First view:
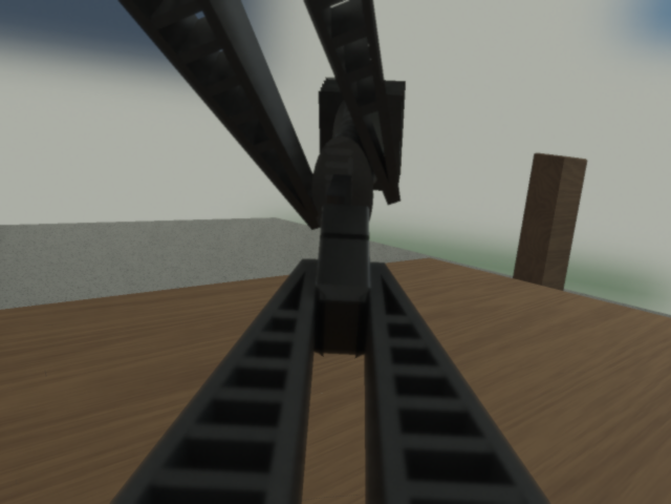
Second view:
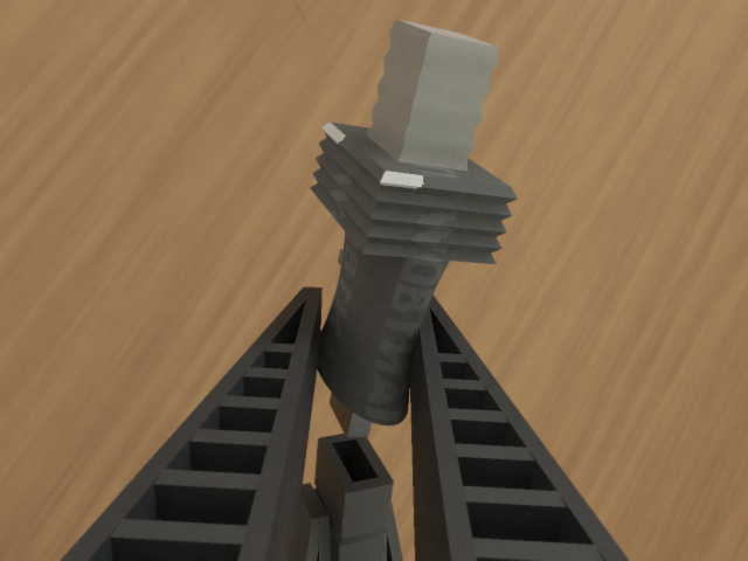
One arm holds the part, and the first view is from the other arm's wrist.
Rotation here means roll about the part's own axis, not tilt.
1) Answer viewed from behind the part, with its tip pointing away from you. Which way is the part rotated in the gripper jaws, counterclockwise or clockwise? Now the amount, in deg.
Counterclockwise, 21°
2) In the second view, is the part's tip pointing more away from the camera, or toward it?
Away
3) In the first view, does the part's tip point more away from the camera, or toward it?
Toward
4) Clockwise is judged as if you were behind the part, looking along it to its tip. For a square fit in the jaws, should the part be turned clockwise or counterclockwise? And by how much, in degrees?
Clockwise, 21°
